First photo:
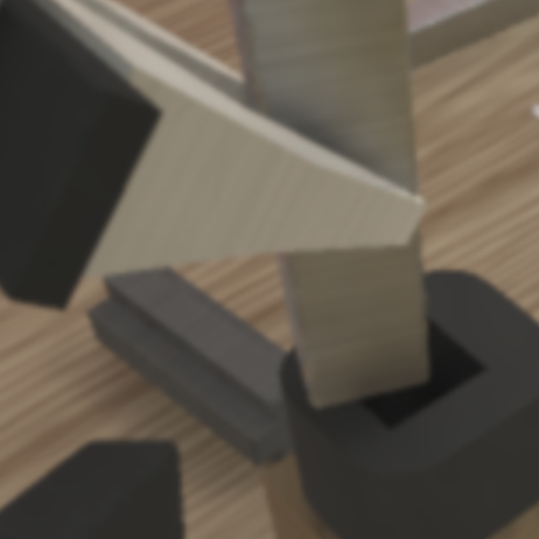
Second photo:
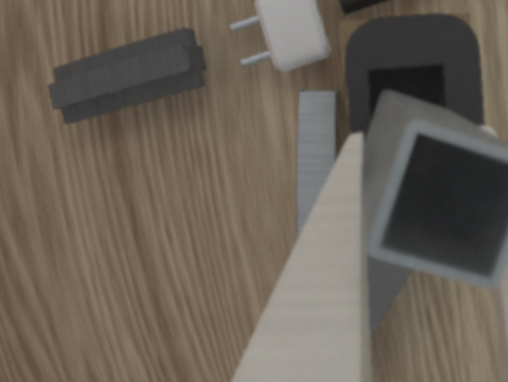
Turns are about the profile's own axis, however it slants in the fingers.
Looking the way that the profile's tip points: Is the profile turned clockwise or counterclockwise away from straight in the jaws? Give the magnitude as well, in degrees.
22 degrees clockwise
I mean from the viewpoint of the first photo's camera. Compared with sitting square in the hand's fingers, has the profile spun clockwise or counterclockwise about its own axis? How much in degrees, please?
22 degrees clockwise
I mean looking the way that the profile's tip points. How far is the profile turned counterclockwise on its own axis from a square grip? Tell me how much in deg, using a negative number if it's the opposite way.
-22
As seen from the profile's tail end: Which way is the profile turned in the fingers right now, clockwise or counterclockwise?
Clockwise
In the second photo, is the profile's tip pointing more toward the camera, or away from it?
Away
